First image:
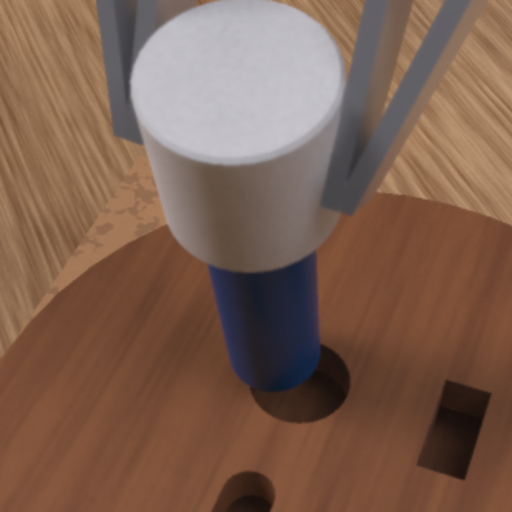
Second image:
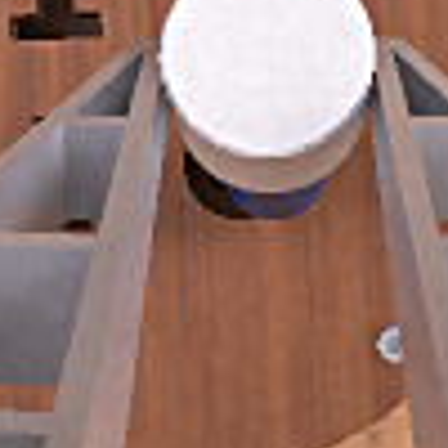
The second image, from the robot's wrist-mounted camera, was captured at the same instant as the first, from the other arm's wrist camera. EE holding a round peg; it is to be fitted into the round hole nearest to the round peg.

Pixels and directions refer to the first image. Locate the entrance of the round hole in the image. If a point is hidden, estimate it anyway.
(299, 380)
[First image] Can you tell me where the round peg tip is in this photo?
(274, 353)
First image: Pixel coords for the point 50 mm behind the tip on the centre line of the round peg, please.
(248, 159)
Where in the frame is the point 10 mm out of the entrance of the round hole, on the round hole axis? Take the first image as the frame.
(300, 343)
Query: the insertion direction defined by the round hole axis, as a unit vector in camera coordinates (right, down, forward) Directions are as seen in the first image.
[0.00, 0.58, 0.81]
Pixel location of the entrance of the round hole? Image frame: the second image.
(240, 163)
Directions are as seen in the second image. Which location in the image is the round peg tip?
(275, 171)
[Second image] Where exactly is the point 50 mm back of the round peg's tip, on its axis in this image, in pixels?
(269, 85)
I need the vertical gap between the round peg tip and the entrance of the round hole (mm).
3 mm
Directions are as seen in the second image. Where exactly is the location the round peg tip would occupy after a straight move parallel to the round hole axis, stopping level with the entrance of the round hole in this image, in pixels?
(274, 172)
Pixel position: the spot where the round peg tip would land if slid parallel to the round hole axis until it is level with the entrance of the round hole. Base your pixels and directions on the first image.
(275, 364)
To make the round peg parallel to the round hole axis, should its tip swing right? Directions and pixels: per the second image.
no
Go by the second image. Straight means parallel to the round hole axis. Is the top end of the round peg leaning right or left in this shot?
Left.
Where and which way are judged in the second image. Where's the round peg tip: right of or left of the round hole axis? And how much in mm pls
right, 5 mm
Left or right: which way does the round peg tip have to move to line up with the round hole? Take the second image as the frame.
left
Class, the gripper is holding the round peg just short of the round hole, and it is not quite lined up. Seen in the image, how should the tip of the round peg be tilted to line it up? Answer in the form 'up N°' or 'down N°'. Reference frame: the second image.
up 9.8°
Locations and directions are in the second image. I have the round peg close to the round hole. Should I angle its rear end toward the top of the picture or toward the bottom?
Bottom
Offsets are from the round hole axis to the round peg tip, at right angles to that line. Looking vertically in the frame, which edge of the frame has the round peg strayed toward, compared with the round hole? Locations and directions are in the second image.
The bottom edge
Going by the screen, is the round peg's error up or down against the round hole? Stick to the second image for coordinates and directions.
The error is down on the screen.
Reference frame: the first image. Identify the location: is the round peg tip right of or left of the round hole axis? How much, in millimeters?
left, 4 mm
